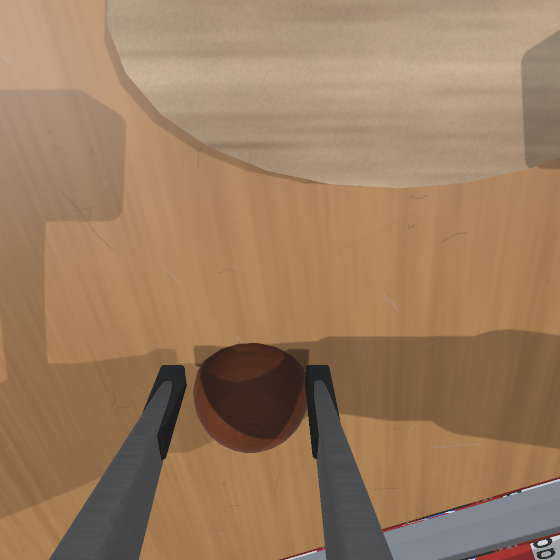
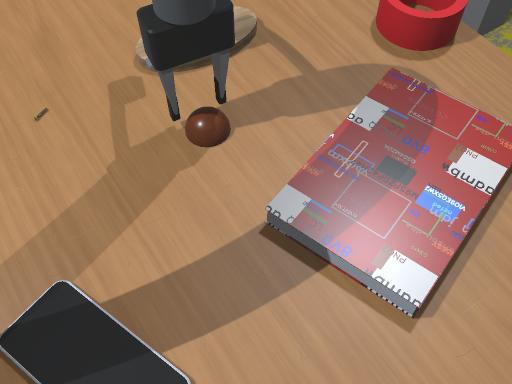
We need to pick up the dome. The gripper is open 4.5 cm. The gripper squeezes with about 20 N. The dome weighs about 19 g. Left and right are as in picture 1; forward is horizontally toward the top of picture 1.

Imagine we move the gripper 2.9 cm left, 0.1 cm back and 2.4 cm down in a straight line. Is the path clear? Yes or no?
No
